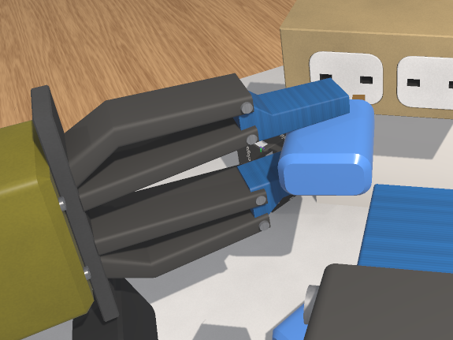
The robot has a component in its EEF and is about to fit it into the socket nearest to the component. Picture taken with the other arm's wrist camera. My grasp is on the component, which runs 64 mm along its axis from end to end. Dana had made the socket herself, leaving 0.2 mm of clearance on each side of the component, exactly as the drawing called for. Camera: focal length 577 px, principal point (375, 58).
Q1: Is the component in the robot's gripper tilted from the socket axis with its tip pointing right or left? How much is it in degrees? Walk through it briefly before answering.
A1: Tip at (337, 97)
50 mm back along its center line: (327, 158)
If it were straight, that would be at (316, 159)
The difference has a component of 10.3 px right
At about 2.31 px/mm, that's 10.3 / 2.31 = 4.5 mm
Its rear end leans asin(4.5 / 50) = 5° that way, so its tip points left
So: 5° left
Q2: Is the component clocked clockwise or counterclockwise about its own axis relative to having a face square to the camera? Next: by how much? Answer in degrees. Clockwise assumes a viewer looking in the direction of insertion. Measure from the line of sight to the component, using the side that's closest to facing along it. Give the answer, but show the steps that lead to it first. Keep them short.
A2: Across its tip, its midline runs from (309, 97) to (365, 97)
Square to the camera, that would run from (309, 93) to (364, 101)
So it's rolled about 11° counterclockwise
So: 11° counterclockwise
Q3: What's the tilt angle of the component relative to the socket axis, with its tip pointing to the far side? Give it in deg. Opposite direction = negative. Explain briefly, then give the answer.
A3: Tip at (337, 97)
50 mm back along its center line: (327, 158)
If it were straight, that would be at (316, 159)
The difference has a component of 4.3 px to the near side
At about 1.79 px/mm, that's 4.3 / 1.79 = 2.4 mm
Its rear end leans asin(2.4 / 50) = 3° that way, so its tip points to the far side
So: 3
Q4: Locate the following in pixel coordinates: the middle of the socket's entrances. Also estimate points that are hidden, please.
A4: (346, 78)
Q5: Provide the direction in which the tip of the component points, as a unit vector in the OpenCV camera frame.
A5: [0.03, -0.47, 0.88]
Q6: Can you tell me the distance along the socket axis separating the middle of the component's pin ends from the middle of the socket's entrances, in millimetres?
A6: 18.9
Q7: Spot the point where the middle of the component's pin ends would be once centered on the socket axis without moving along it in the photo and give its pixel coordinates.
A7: (339, 97)
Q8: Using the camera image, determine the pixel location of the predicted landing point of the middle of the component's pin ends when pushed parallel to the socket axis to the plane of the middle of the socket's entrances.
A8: (343, 78)
